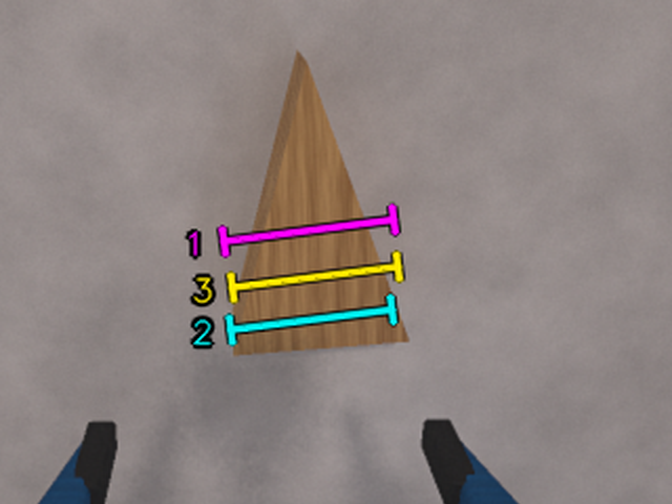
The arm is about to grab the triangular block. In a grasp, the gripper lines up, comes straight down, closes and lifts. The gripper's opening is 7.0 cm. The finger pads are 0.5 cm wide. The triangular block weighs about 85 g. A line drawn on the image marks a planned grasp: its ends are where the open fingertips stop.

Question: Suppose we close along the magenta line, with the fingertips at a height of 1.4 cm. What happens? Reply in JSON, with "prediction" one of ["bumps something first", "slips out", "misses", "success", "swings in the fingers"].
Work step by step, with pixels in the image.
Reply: Open fingertips: (223, 241) and (393, 219)
Way in: clear.
The fingers overlap it by 2.1 cm from their tips.
Width at the pads: 4.6 cm
Once gripped, the pads press on it about 15° from head-on.
Weight: about 85 g
Center of mass: (311, 243), 0.4 cm horizontally from the middle of where it's gripped
The pads can hold that.
Answer: {"prediction": "success"}
